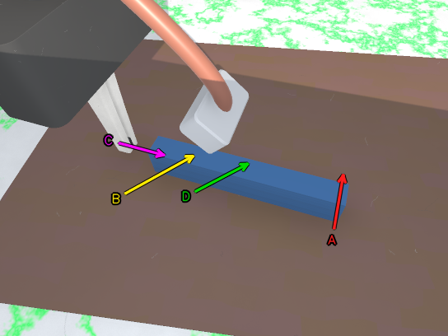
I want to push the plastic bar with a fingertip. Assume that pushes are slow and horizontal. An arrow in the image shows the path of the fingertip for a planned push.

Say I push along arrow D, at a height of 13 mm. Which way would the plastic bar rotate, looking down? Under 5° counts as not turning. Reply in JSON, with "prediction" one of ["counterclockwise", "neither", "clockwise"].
{"prediction": "clockwise"}
